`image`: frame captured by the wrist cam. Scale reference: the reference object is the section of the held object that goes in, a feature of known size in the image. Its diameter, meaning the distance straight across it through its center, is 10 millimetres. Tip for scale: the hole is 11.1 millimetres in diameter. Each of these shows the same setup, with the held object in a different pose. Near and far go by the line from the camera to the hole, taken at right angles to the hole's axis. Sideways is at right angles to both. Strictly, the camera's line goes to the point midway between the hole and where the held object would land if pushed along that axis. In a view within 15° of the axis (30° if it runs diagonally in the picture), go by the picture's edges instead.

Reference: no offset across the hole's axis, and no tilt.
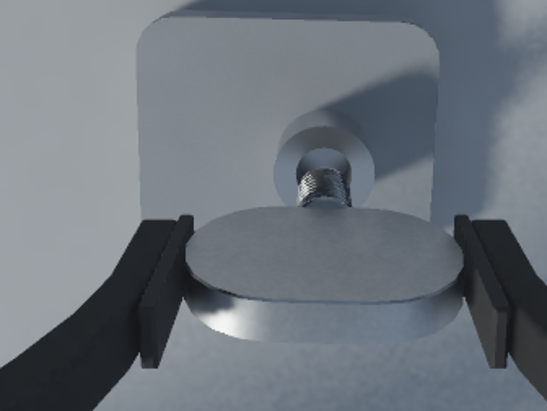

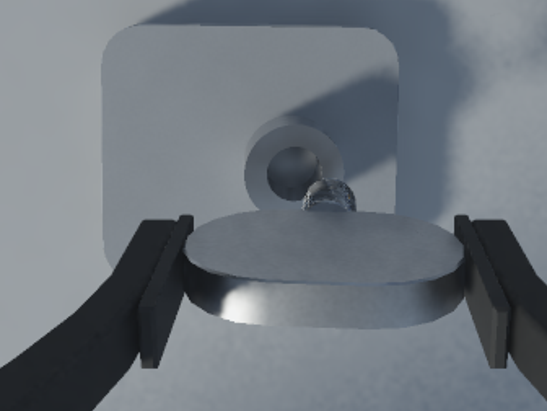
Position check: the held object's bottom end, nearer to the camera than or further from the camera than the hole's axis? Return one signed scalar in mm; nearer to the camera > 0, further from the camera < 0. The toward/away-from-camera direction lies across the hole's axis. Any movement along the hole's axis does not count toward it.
-5

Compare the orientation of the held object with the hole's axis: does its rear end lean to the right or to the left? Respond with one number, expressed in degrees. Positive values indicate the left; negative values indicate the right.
9
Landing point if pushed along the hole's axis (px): (322, 186)

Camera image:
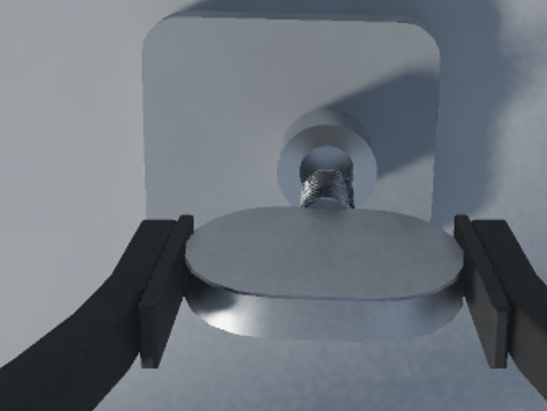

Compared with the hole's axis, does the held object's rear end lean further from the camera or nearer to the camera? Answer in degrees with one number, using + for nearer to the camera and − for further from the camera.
1

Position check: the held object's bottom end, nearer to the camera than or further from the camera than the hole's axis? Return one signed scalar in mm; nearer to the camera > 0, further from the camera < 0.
0

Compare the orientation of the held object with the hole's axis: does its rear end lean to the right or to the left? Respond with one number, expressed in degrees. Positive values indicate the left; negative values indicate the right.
1
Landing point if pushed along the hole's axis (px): (327, 172)

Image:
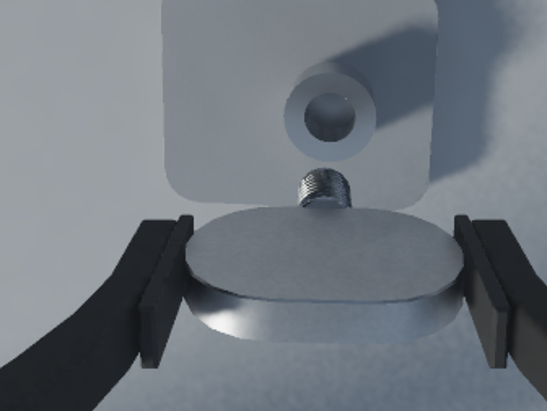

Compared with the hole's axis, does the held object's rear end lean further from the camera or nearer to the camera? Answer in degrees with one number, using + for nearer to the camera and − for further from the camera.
0

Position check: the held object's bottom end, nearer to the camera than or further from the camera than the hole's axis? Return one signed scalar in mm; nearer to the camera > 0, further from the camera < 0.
-7

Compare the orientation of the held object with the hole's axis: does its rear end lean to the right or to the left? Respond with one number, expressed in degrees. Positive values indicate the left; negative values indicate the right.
-2
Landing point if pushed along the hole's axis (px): (328, 149)

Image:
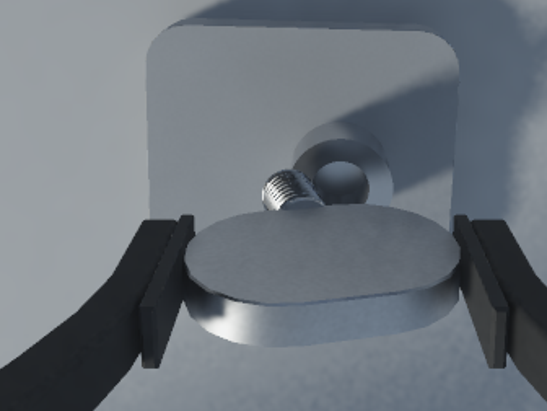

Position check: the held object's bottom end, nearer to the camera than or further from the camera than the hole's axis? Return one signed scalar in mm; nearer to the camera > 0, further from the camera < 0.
0

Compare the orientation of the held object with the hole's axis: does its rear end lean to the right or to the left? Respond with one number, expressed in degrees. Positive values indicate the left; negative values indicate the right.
-15
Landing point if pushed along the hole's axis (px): (288, 185)

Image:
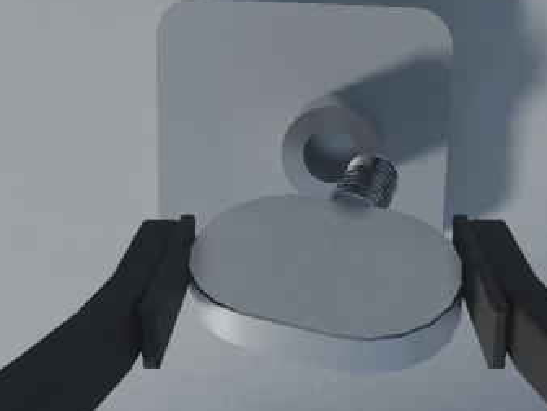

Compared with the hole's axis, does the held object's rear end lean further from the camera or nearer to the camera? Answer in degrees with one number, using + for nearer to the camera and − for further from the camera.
-16

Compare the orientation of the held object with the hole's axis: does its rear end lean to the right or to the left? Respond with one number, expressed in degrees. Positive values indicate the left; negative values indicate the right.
10
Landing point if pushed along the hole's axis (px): (375, 160)
